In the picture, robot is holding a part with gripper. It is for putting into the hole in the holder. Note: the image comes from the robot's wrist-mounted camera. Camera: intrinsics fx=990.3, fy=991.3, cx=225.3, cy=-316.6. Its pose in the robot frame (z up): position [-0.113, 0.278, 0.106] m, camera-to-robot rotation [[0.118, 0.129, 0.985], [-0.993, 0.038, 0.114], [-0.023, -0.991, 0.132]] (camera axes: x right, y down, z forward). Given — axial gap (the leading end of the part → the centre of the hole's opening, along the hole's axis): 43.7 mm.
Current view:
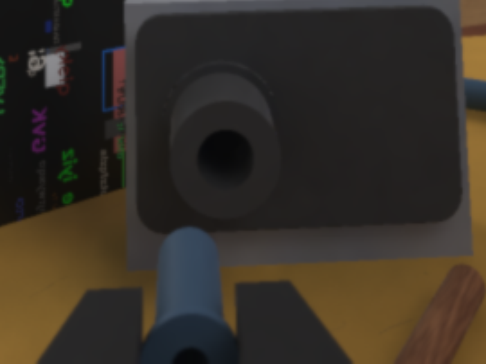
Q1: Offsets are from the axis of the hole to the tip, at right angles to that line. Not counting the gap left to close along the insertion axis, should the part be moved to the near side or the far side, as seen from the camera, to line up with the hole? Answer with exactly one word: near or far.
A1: near
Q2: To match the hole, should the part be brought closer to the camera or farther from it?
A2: Closer
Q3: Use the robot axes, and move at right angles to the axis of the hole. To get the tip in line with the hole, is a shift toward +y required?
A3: No
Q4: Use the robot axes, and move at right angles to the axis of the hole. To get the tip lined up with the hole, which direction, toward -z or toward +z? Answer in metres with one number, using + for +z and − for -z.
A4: 0.0015
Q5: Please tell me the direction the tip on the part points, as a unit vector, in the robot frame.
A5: [0.99, 0.16, 0.00]
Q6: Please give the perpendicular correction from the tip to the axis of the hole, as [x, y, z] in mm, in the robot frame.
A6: [1.3, -8.1, 1.5]
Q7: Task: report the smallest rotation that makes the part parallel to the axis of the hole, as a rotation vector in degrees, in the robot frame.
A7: [0, 0, 0]
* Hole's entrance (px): [225, 159]
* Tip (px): [188, 259]
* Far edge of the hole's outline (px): [227, 189]
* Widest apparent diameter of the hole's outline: 60 px
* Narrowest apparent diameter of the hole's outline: 57 px
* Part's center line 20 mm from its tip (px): [189, 319]
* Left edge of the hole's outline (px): [197, 162]
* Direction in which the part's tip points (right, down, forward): [-0.04, 0.13, 0.99]
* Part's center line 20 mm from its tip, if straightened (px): [189, 319]
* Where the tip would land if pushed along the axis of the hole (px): [187, 168]
